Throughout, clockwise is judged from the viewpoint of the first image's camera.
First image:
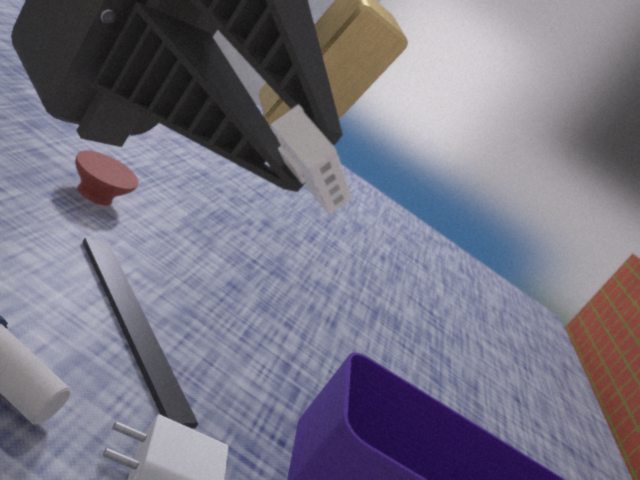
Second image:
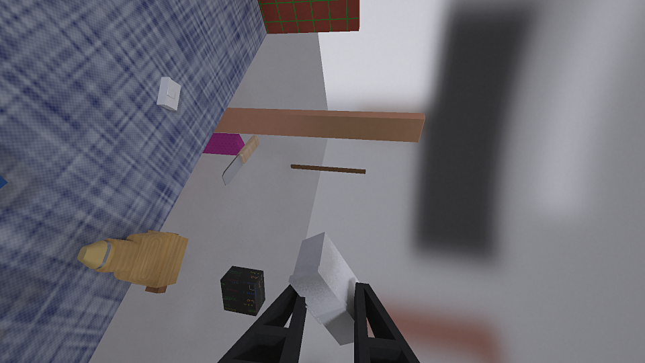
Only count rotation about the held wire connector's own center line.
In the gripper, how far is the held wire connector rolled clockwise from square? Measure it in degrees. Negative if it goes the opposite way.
32
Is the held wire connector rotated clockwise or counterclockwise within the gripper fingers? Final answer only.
clockwise
